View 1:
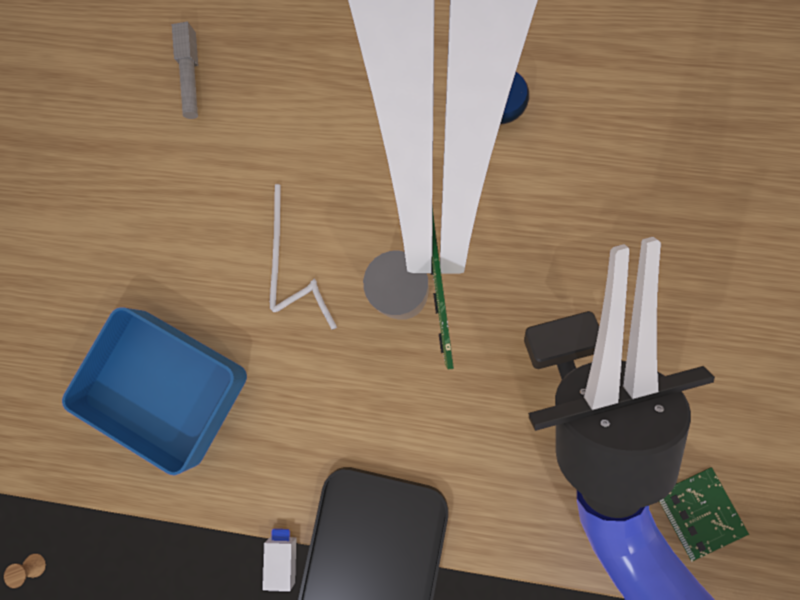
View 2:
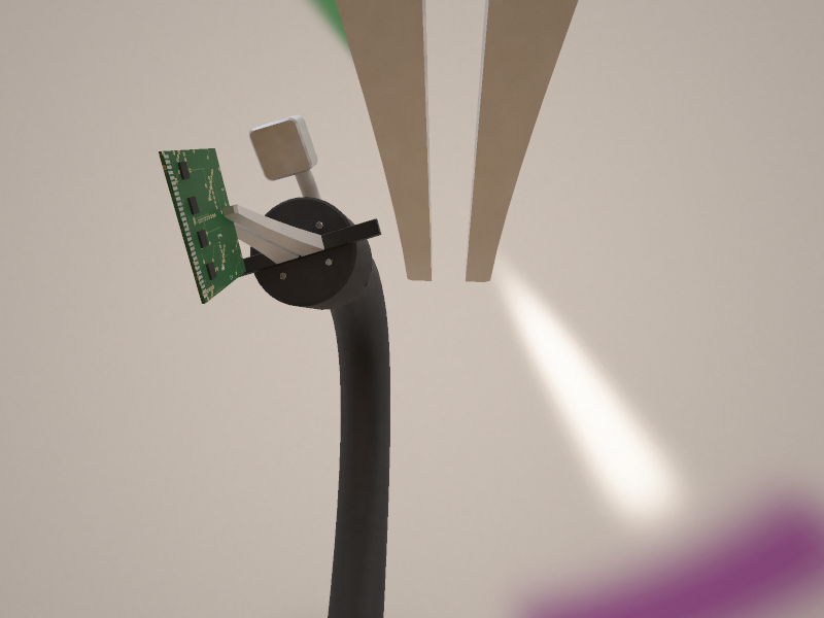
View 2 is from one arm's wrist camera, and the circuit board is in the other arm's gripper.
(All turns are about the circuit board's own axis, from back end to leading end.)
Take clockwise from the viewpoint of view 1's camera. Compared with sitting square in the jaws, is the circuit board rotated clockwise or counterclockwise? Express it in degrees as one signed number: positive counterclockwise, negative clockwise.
9

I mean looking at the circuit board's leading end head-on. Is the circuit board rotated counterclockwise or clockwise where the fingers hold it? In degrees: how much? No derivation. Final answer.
clockwise, 9°

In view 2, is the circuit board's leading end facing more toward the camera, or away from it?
toward
